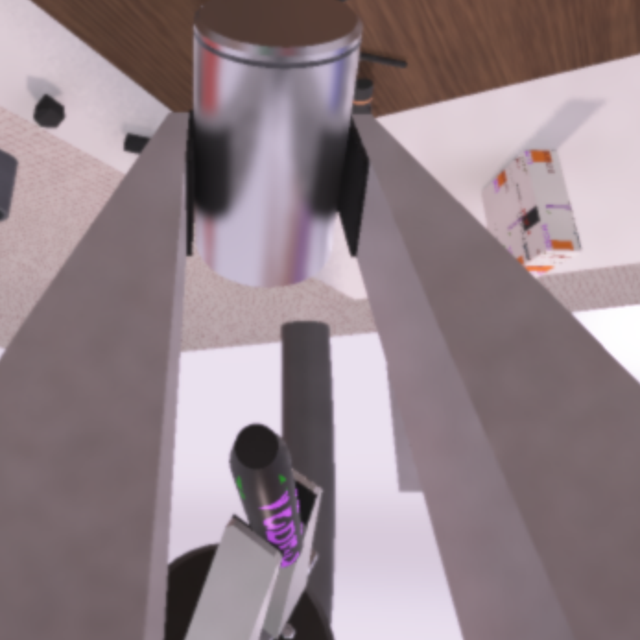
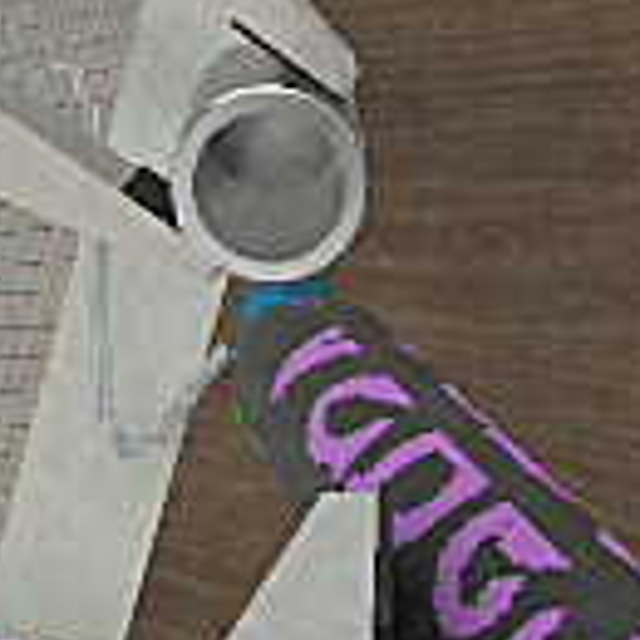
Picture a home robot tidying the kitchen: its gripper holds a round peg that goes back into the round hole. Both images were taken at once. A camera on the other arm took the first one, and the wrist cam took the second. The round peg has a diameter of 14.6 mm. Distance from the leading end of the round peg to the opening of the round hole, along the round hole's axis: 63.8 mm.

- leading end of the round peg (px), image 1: [256, 445]
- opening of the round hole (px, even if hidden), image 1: [263, 239]
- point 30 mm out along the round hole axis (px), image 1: [255, 355]
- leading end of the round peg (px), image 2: [293, 354]
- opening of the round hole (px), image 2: [269, 188]
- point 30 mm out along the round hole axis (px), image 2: [265, 253]
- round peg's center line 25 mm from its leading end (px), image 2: [379, 455]
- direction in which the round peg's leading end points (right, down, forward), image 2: [-0.33, -0.39, 0.86]
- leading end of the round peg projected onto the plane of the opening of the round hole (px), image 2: [294, 187]
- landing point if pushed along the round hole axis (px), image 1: [272, 230]
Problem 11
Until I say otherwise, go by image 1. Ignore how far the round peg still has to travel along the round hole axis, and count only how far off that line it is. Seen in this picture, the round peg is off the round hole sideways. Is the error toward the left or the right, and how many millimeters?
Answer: Toward the right, 1.4 mm
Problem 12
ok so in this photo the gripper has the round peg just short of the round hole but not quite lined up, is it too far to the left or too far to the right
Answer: too far to the right
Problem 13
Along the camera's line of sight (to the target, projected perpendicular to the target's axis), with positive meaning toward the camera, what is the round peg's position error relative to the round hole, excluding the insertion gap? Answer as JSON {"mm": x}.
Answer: {"mm": -2.5}
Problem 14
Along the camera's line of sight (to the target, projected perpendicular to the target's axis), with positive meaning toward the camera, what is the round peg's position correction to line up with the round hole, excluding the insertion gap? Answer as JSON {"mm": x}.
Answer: {"mm": 2.5}
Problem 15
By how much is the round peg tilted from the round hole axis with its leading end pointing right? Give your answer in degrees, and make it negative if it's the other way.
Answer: -7
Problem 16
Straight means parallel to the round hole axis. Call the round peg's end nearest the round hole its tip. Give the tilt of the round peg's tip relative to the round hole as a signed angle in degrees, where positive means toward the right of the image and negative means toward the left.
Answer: -7°
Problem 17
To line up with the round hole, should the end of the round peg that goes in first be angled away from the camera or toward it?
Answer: away
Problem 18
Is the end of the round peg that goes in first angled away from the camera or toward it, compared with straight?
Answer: toward
